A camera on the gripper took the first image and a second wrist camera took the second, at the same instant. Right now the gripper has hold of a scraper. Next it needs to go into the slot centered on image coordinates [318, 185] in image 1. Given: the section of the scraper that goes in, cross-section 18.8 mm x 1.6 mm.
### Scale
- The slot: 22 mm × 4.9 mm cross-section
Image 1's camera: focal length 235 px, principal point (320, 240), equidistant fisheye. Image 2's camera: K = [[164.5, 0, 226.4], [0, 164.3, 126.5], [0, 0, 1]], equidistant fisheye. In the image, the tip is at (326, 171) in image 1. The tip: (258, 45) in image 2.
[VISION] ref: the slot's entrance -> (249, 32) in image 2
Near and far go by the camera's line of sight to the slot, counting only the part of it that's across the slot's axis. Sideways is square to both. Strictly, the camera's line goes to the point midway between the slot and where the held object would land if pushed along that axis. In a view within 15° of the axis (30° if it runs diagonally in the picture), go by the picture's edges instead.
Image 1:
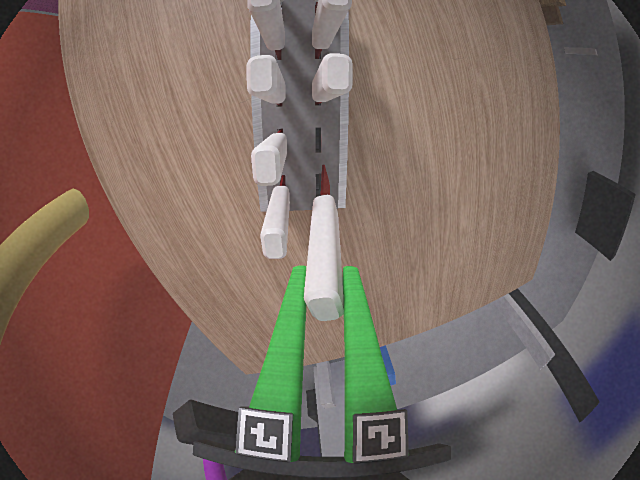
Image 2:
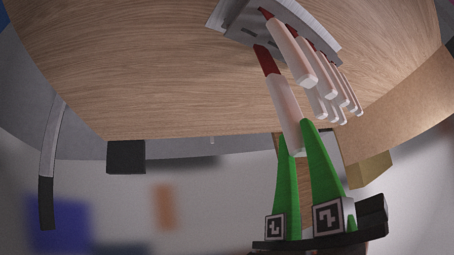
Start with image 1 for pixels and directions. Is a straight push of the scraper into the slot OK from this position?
No. Swing the scraper's rear end 9° right and 5° closer to the camera, pivoting on its tip. Turn it 15° clockwise, as seen from its rear end. Move the scraper 10 mm left and 12 mm farther from the camera. Then slide it straight in.
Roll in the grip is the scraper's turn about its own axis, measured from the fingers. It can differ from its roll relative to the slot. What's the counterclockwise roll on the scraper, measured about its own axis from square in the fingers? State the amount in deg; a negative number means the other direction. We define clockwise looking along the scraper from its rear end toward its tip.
+15
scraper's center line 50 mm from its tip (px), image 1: (325, 199)
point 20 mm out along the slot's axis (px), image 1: (320, 192)
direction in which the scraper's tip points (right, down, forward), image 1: [0.03, -0.61, 0.79]
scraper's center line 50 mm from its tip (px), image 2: (271, 70)
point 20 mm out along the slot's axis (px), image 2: (254, 42)
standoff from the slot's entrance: 9 mm
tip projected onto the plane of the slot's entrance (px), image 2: (256, 40)
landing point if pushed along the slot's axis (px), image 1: (324, 169)
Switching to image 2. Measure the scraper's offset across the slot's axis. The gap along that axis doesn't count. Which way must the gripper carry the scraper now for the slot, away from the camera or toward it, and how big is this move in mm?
Toward the camera, 16 mm.
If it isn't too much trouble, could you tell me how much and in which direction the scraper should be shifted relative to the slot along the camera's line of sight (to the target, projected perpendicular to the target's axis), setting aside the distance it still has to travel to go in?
16 mm toward the camera
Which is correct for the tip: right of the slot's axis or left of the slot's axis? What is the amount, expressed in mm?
right, 4 mm
